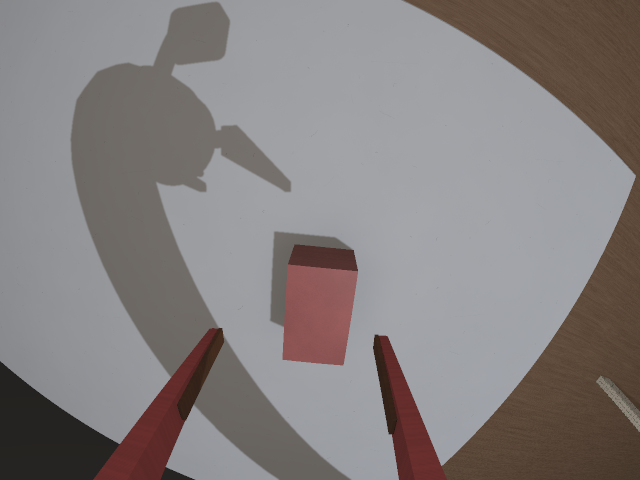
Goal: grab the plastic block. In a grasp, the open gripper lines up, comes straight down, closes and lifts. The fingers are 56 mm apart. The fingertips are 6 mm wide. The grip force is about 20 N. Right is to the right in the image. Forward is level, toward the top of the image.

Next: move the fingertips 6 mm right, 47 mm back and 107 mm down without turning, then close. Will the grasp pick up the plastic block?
Yes
